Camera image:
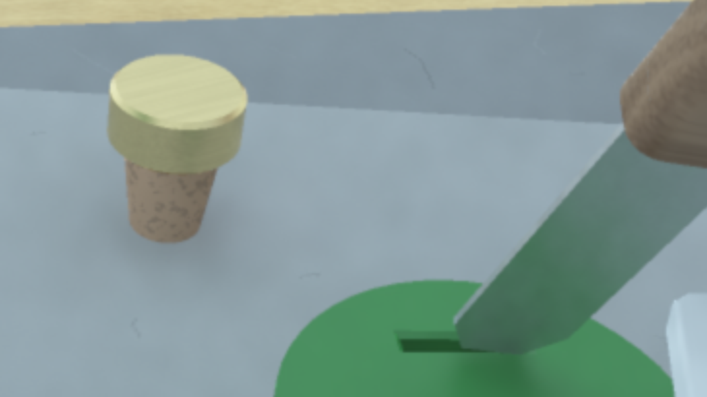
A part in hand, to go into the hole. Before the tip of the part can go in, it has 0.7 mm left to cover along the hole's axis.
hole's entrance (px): (464, 341)
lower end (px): (490, 349)
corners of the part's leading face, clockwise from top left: (461, 344), (519, 351), (520, 355), (461, 347)
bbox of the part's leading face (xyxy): [461, 344, 520, 355]
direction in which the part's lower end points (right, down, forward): [-0.23, 0.51, 0.83]
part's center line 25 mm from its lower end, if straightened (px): (528, 216)
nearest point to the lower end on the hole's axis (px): (465, 338)
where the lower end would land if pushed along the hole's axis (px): (489, 353)
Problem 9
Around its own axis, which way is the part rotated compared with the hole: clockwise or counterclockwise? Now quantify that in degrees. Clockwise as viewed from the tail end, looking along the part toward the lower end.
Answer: 4° clockwise
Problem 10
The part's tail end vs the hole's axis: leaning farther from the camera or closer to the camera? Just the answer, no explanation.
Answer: closer
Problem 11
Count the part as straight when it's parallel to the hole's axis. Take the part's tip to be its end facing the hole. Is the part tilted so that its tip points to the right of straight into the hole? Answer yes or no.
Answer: no
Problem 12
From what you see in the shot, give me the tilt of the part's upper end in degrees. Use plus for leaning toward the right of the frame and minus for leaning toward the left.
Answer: 14°
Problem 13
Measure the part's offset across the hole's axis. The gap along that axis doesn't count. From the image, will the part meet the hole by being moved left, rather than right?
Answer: Yes
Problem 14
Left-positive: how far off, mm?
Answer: -4 mm
